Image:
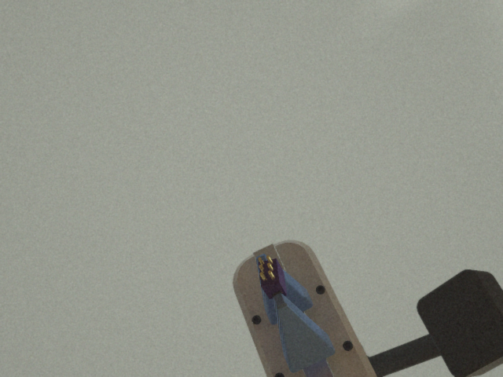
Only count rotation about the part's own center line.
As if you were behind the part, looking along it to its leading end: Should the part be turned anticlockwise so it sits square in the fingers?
no
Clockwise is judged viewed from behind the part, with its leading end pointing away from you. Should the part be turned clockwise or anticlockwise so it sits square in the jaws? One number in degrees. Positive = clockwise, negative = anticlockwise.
15.1
